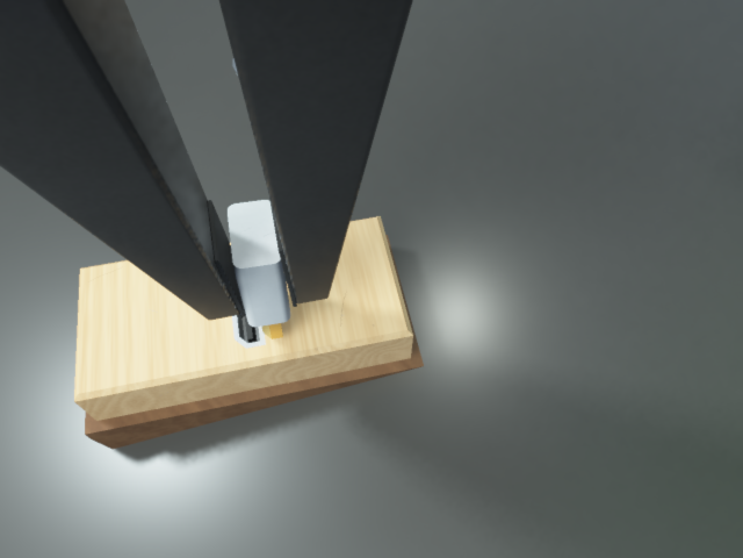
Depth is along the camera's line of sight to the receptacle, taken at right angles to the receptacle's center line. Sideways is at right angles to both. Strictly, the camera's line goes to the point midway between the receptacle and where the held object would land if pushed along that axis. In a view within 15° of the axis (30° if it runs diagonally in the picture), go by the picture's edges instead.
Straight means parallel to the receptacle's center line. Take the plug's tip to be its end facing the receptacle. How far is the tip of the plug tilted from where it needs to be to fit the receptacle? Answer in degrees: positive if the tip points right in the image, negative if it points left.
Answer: -2.8°

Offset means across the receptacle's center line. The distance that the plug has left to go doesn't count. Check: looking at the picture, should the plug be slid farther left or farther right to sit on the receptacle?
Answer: Farther left

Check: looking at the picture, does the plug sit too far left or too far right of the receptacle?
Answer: Too far right

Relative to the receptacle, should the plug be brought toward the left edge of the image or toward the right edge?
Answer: It should be brought toward the left edge.
